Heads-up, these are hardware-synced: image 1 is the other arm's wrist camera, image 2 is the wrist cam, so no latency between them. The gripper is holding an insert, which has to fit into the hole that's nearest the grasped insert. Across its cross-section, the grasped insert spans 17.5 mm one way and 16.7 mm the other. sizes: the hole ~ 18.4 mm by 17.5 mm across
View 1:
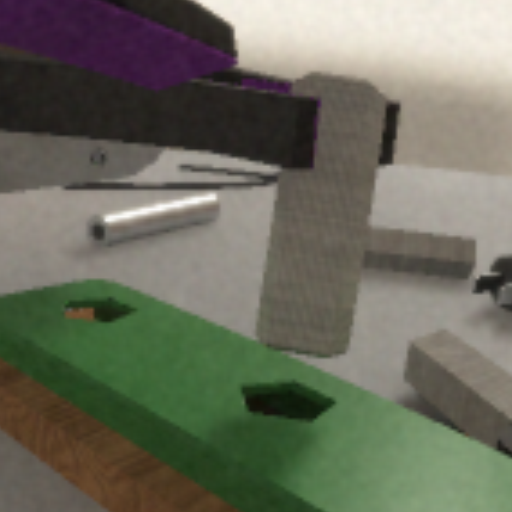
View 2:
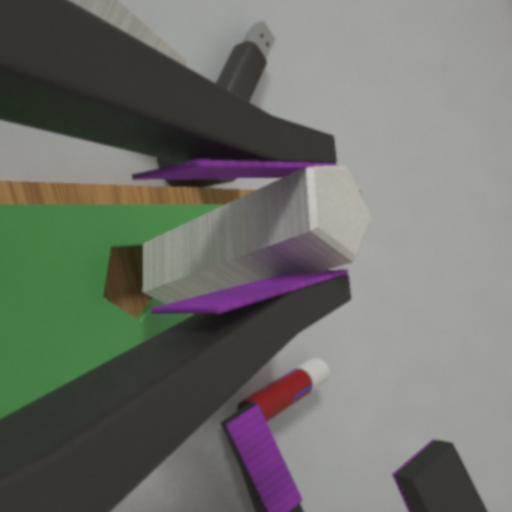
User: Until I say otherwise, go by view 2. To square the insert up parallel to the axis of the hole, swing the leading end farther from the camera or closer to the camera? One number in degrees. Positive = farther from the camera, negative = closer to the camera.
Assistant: -7
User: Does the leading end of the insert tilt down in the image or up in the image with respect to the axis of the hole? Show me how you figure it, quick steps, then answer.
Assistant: Leading end at (169, 273)
30 mm back along its center line: (261, 238)
If it were straight, that would be at (277, 267)
The difference has a component of 29.5 px up in the image
At about 5.27 px/mm, that's 29.5 / 5.27 = 5.6 mm
Its tail end leans asin(5.6 / 30) = 11° that way, so its leading end points down in the image
Final answer: down
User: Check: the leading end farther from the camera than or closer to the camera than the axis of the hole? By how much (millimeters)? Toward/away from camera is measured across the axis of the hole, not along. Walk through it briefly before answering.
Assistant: View 2: leading end at (169, 273), hole at (135, 279)
View 1: leading end at (299, 349), hole at (286, 399)
Let g be the gap along the axis, d the offset away from view 2's camera, and s the offset downward in view 2
s ≈ -0.9 mm
In view 2 it looks 7.5 mm out along the axis: 0.63 g + 0.77 d = 7.5
In view 1 it looks 9.4 mm out along the axis: 0.92 g - 0.28 d - 0.28 s = 9.4
Solving: g = 10.3 mm, d = 1.3 mm
Final answer: farther, 1.3 mm
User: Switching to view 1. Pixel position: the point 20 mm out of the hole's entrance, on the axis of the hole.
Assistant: (296, 297)
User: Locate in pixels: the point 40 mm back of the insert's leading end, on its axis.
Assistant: (333, 132)
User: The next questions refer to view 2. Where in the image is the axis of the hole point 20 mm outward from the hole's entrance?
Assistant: (197, 276)
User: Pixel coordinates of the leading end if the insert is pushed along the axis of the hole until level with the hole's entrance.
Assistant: (139, 275)
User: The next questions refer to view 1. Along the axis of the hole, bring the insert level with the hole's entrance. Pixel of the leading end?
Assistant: (293, 400)
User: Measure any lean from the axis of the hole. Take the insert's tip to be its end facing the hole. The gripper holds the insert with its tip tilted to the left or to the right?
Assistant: The tip is tilted to the left.
